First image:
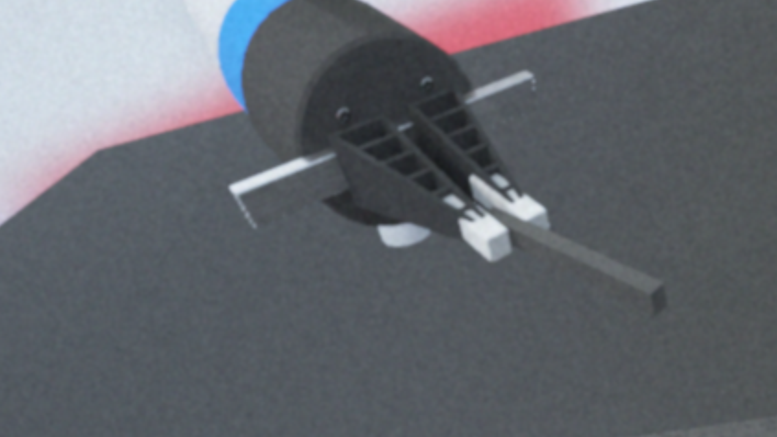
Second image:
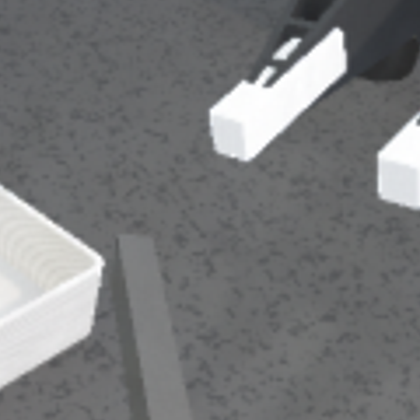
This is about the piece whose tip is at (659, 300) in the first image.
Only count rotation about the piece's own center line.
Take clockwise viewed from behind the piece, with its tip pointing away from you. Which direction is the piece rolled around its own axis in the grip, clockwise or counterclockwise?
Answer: clockwise

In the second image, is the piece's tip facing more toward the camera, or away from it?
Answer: away

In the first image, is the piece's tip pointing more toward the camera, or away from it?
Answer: toward
